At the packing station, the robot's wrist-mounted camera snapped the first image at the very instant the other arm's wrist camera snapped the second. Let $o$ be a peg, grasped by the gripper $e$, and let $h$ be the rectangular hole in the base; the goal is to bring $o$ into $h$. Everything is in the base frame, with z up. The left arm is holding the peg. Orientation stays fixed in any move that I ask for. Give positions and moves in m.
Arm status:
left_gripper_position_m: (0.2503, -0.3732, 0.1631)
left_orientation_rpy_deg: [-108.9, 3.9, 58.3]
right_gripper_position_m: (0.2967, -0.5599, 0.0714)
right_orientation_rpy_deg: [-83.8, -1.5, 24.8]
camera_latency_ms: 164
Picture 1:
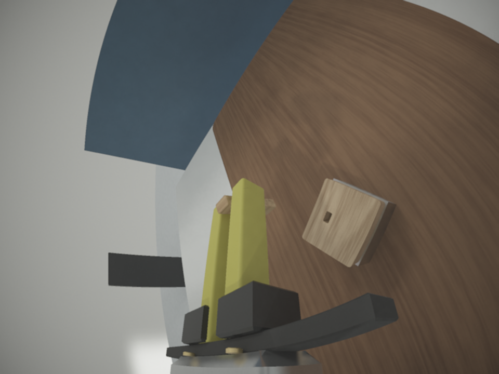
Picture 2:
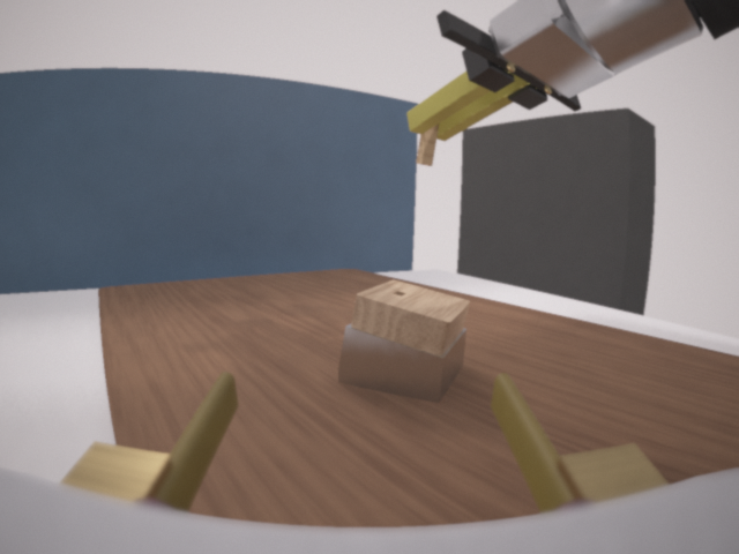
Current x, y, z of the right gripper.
(0.2967, -0.5599, 0.0714)
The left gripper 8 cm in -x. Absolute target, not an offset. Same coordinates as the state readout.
(0.1703, -0.3732, 0.1631)
